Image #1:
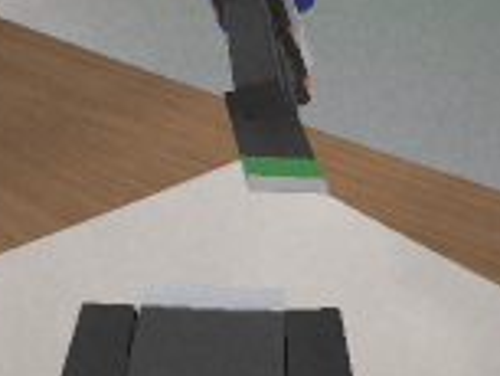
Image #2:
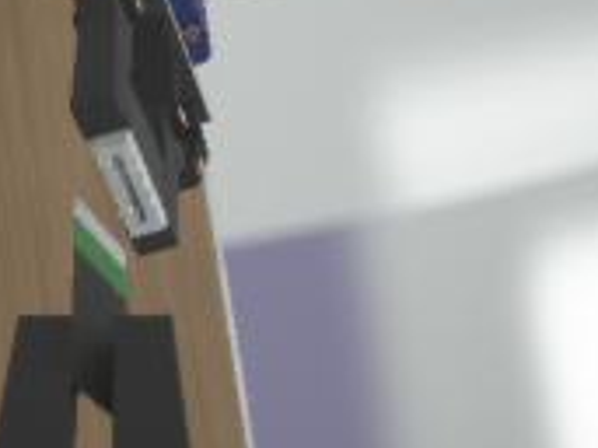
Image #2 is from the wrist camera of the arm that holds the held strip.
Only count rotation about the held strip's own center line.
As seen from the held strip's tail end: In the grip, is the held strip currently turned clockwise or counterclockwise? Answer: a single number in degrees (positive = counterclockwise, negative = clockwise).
29
